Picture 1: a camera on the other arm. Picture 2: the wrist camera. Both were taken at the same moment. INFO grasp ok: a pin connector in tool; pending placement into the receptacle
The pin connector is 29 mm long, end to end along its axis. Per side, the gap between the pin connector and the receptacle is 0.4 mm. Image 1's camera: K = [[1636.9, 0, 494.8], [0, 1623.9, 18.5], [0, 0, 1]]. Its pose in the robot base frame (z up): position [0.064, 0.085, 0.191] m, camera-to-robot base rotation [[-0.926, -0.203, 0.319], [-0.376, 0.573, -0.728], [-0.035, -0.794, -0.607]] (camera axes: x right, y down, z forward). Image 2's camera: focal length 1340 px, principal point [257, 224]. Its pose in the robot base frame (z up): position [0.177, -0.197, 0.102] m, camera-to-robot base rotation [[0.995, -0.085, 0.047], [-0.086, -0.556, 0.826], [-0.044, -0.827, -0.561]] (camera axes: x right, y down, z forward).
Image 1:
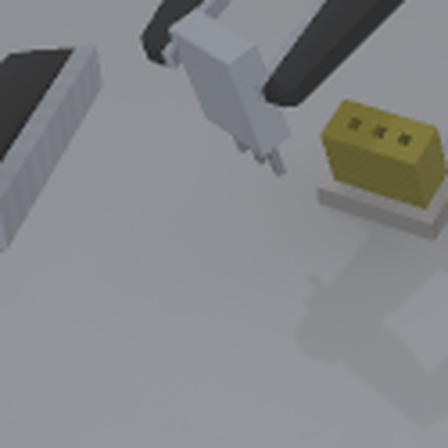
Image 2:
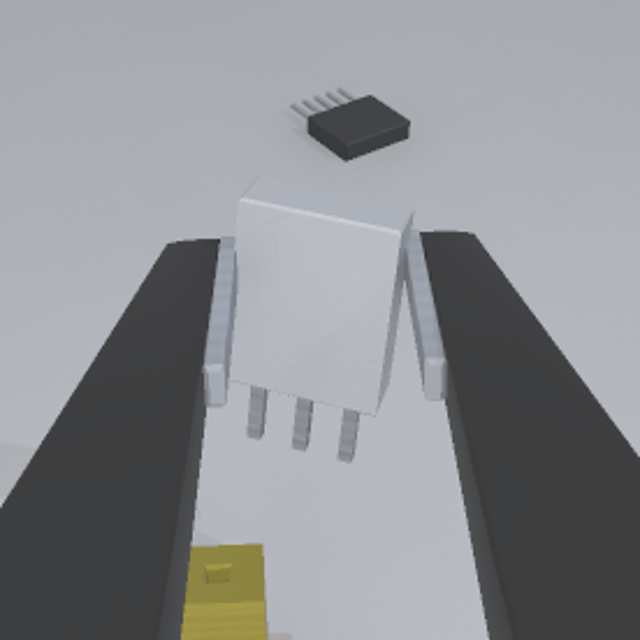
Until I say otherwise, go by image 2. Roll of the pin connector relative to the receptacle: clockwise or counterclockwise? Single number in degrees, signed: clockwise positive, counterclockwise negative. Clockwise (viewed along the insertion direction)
18
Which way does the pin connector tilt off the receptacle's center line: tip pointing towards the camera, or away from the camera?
away
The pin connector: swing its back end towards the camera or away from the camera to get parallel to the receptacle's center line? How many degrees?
away, 5 degrees
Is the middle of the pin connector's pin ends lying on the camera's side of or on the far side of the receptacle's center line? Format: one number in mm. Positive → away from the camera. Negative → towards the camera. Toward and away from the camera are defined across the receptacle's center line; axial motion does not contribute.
15.1
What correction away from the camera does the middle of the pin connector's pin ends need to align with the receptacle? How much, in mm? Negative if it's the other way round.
-15.1
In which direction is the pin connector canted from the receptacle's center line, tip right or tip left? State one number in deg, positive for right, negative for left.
-7
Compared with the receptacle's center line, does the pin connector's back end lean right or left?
right
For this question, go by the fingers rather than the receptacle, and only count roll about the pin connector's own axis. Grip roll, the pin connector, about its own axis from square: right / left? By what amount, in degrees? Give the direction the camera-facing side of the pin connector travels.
left, 16 degrees
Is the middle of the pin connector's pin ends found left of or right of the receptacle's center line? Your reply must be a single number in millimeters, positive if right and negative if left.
14.5
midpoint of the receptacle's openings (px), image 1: [378, 130]
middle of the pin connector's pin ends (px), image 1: [262, 160]
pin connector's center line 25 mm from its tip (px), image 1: [219, 55]
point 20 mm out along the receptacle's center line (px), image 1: [358, 56]
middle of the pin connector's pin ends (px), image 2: [300, 446]
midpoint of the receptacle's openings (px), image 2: [166, 575]
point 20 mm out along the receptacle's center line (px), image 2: [150, 399]
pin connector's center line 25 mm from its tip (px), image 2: [322, 242]
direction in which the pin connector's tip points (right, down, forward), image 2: [-0.07, 0.88, 0.46]
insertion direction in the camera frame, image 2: [0.05, 0.92, 0.40]
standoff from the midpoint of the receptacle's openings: 4.1 mm
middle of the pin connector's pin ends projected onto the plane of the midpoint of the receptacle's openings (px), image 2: [301, 478]
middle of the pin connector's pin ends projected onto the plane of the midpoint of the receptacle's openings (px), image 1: [267, 175]
